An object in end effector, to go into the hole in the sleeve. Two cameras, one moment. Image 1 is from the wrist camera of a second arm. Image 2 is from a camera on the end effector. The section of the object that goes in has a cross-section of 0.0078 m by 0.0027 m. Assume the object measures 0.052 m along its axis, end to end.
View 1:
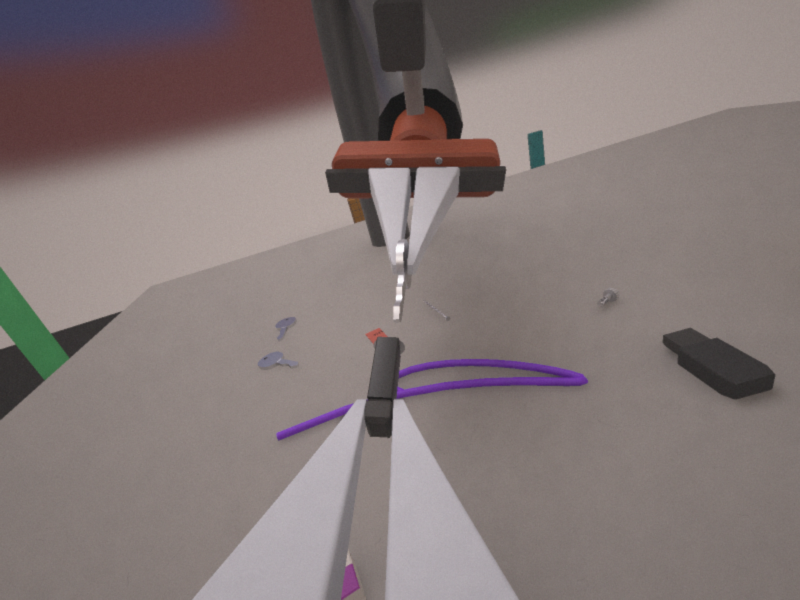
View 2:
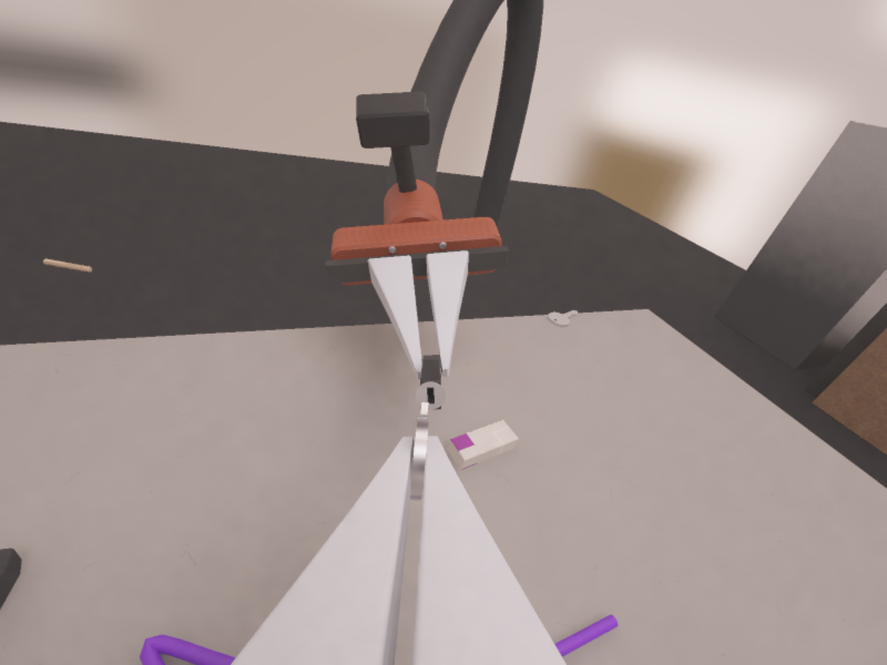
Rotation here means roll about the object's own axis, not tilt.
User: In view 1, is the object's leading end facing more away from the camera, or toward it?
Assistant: toward
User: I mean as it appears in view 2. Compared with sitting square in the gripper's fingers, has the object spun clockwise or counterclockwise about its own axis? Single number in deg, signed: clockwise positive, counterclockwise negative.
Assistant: 6
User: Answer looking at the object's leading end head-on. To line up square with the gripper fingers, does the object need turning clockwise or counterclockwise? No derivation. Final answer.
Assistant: clockwise
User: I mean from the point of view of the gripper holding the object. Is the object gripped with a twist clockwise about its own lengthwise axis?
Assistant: yes
